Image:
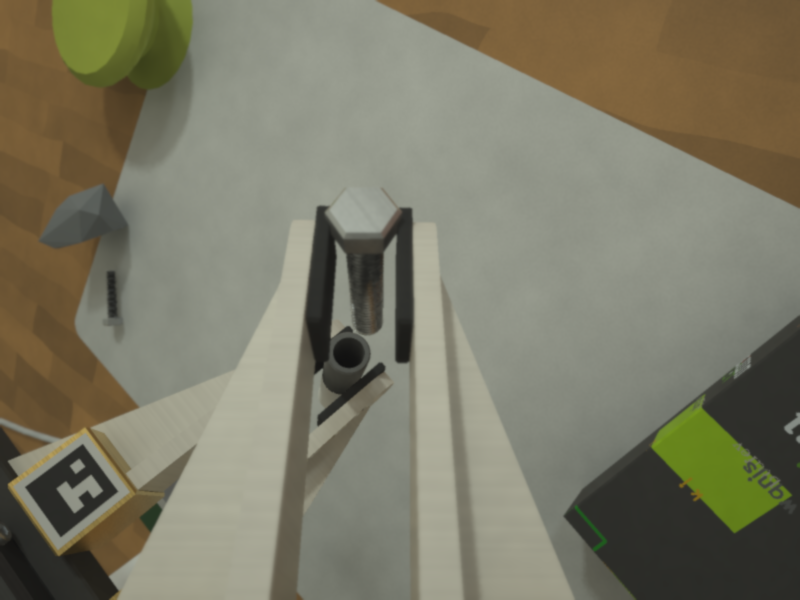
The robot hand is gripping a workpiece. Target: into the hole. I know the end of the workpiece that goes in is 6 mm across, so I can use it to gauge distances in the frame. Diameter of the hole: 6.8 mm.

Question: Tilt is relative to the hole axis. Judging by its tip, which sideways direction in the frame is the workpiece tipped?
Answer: Right

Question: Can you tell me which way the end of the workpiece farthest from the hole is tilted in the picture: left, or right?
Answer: Left

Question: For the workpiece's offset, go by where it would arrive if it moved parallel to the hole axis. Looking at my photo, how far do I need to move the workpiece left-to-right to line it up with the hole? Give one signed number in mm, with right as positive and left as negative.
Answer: -1 mm

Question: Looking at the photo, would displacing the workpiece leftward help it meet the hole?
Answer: Yes

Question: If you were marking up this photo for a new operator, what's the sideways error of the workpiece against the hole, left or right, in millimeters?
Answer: Right, 1 mm

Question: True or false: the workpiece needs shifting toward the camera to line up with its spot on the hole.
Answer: True

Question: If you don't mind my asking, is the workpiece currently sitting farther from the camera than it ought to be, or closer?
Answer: farther

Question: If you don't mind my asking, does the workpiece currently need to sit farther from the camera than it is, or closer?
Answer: closer

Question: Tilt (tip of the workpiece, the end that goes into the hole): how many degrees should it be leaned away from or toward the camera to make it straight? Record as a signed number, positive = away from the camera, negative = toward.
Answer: 8°

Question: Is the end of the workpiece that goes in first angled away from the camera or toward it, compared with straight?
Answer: toward
